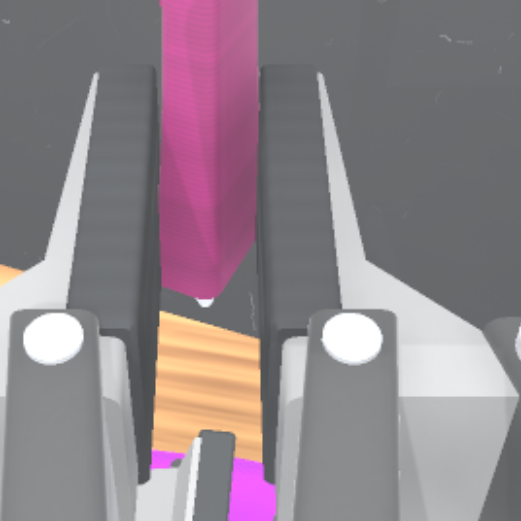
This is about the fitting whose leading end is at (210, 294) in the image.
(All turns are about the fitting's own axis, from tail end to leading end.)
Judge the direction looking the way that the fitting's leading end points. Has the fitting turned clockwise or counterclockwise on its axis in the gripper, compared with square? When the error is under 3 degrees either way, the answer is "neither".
clockwise

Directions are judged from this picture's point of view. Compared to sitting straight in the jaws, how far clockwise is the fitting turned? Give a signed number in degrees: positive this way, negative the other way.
25
